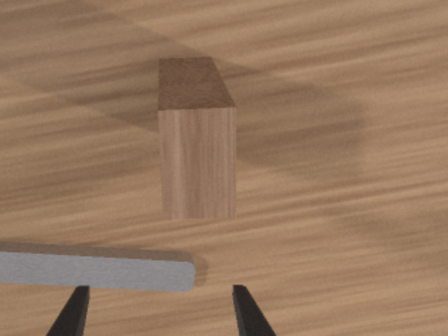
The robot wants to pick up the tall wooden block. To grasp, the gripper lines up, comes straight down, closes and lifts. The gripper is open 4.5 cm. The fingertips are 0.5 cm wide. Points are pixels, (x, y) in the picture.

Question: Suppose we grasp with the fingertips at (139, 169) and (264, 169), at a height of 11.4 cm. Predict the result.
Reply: The fingers miss it, and close on air.
